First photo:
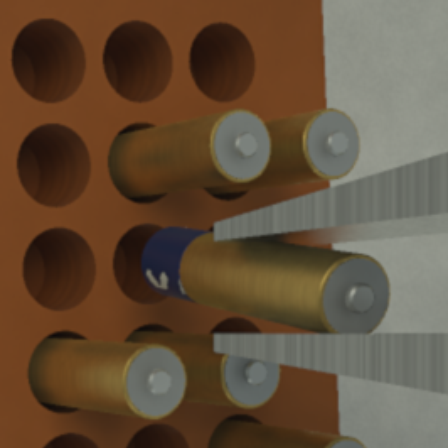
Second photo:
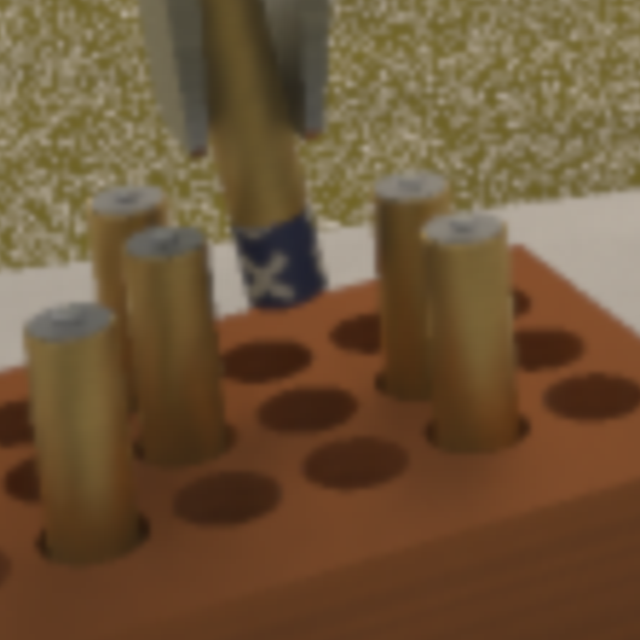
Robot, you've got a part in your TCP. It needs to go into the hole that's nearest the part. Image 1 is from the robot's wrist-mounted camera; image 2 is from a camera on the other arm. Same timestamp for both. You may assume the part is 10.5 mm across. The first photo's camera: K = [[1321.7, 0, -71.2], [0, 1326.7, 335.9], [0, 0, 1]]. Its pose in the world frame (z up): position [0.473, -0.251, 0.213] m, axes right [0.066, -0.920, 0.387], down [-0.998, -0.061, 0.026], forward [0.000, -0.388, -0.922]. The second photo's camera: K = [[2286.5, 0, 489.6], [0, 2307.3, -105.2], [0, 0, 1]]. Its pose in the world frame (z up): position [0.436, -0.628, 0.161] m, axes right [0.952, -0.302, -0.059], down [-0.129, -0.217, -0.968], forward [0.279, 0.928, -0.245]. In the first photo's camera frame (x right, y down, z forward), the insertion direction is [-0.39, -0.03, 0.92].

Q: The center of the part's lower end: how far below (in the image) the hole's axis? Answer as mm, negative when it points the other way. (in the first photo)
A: 0
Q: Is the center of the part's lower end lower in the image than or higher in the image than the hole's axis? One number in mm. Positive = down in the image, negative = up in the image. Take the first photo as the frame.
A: 0
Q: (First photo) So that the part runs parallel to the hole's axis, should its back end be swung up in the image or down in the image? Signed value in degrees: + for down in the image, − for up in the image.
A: -7.1
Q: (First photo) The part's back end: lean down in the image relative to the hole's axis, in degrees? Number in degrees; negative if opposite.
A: 7.1
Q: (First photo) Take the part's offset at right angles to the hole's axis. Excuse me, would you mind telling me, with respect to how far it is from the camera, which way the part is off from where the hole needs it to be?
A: Too near the camera
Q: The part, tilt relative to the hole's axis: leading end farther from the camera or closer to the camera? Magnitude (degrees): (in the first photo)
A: 3.2 degrees farther
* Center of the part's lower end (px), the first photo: x=170, y=260
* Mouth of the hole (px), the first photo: x=147, y=264
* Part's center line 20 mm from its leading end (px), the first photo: x=244, y=275
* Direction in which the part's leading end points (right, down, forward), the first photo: [-0.34, -0.15, 0.93]
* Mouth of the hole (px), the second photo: x=307, y=409
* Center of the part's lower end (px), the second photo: x=288, y=294
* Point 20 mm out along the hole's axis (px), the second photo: x=295, y=261
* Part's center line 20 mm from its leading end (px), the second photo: x=254, y=147
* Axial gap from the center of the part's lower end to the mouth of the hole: 14 mm
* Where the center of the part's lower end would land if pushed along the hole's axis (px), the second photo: x=297, y=394
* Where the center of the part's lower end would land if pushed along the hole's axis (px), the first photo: x=123, y=263
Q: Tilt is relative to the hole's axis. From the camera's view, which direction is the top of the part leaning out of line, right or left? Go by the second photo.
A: Left
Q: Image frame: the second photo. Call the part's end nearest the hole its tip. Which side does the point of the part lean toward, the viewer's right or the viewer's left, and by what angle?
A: The viewer's right, 7.8°
